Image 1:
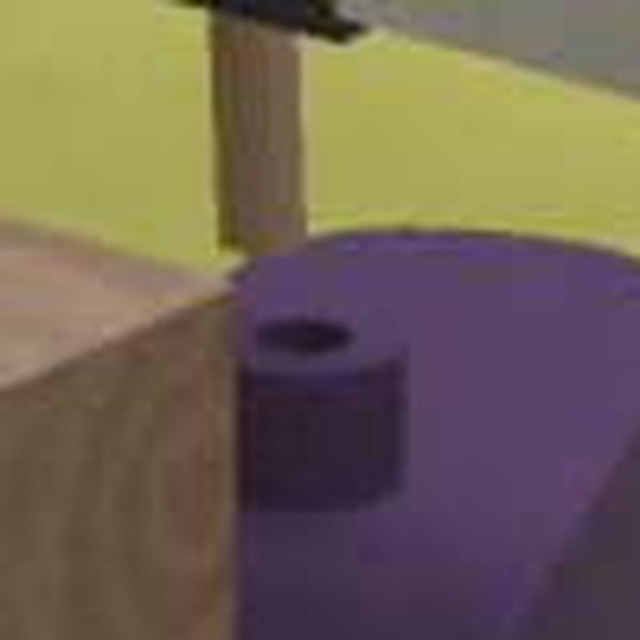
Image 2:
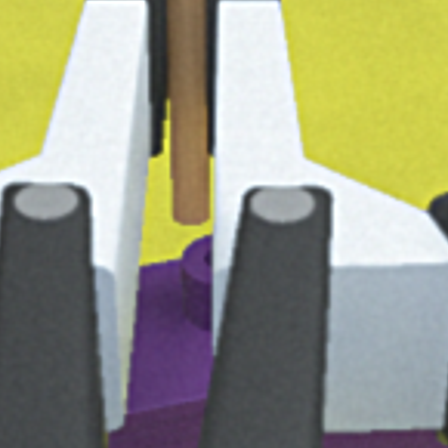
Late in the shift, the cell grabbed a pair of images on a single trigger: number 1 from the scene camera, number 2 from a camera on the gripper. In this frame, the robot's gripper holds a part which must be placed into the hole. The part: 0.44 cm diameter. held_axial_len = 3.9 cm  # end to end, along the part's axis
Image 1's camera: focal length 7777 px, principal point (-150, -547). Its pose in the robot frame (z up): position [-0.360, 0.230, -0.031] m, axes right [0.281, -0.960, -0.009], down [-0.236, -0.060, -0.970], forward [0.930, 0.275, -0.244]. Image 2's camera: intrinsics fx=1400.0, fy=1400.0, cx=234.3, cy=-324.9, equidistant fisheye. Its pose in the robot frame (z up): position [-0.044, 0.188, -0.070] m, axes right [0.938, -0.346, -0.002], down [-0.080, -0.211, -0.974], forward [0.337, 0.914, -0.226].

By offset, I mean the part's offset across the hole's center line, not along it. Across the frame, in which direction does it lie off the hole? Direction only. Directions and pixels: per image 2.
left

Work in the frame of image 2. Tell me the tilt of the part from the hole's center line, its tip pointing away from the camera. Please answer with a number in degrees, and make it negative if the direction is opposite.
-3

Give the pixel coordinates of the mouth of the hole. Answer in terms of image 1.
(302, 336)

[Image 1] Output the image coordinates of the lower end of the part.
(262, 241)

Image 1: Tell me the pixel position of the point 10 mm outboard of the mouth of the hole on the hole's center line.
(303, 148)

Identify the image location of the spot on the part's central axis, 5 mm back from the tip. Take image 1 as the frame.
(258, 145)

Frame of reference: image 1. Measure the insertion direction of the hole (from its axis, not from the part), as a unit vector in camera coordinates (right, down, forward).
[0.01, 0.97, 0.24]

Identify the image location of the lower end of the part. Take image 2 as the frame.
(191, 215)

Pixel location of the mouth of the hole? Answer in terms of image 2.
(226, 258)

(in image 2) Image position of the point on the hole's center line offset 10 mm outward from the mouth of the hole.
(226, 188)

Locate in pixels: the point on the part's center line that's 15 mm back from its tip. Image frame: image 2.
(188, 102)

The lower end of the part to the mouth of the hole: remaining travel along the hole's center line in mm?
6.3 mm

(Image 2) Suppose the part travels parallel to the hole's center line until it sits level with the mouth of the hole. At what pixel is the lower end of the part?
(192, 258)

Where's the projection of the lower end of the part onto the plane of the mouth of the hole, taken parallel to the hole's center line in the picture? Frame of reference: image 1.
(262, 360)
